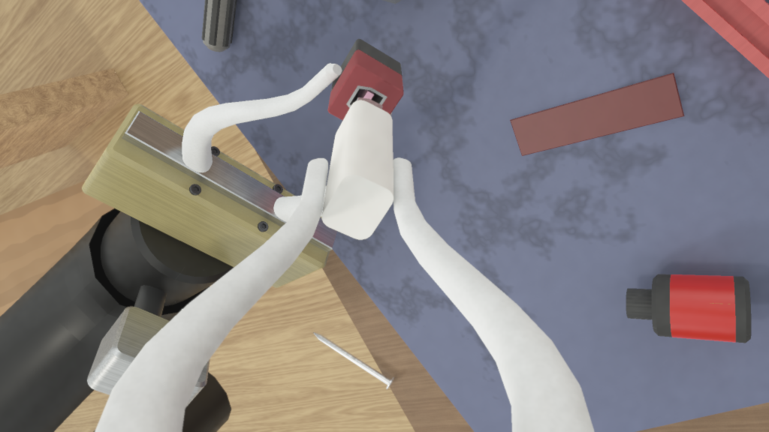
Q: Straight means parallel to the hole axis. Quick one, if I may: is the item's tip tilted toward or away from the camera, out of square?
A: Away

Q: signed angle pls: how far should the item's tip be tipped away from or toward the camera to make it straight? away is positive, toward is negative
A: -2°

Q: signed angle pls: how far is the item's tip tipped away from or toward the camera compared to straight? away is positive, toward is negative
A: +2°
